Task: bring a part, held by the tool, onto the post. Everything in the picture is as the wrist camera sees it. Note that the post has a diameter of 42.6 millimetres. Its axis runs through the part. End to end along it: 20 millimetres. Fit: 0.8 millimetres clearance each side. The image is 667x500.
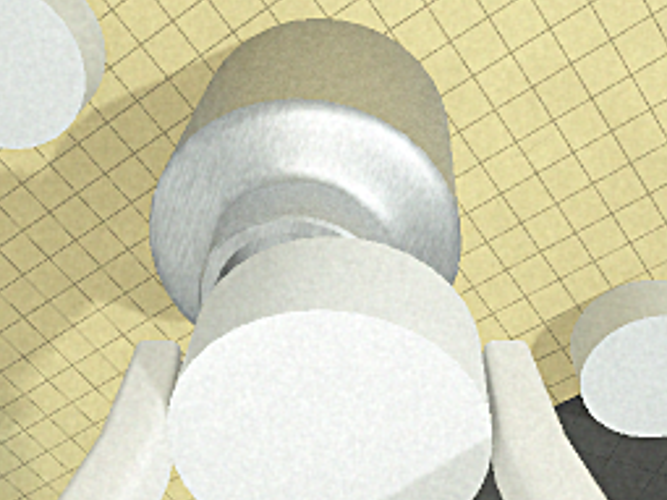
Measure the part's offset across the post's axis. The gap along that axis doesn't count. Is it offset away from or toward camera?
Toward
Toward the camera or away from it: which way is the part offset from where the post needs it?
Toward
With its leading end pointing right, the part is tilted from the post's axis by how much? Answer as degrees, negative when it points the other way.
0
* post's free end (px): [293, 302]
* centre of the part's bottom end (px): [336, 360]
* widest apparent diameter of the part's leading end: 288 px
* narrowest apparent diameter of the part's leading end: 230 px
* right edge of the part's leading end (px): [477, 381]
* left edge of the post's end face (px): [201, 289]
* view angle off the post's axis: 34 deg
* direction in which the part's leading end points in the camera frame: [0.06, -0.51, 0.86]
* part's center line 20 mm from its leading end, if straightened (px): [327, 442]
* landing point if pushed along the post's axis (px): [348, 233]
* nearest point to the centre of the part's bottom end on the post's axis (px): [268, 439]
